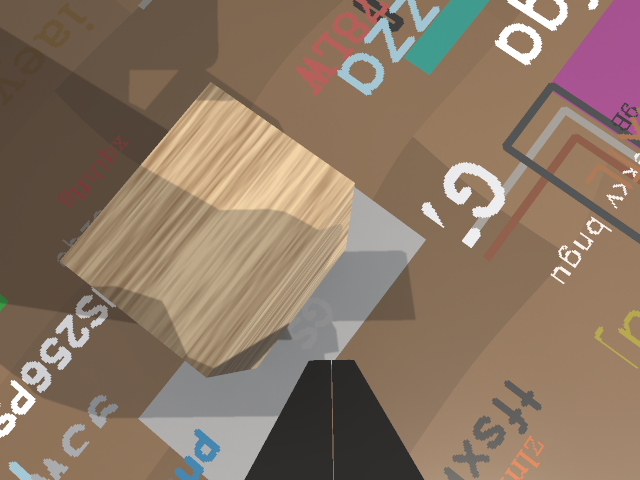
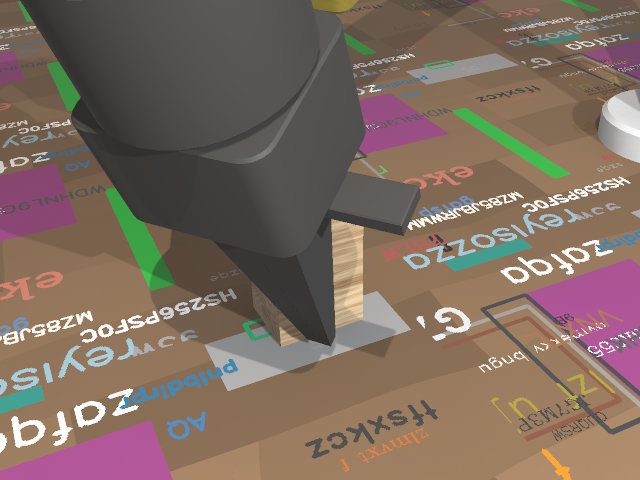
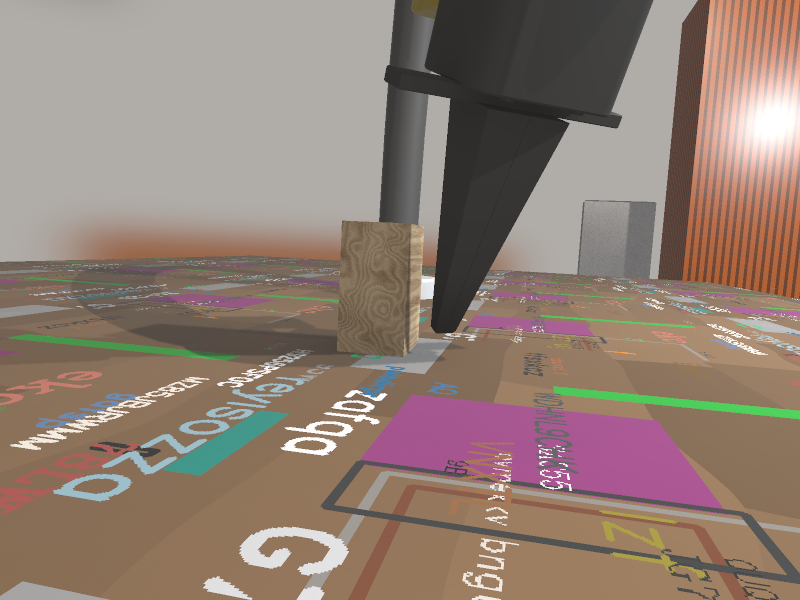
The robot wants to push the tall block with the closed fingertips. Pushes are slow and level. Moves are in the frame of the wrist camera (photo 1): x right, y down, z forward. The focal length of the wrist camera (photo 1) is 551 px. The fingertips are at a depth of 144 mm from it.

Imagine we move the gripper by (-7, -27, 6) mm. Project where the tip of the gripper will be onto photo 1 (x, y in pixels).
(304, 262)

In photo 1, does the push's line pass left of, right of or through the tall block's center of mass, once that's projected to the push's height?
Right of it

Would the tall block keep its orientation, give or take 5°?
No.
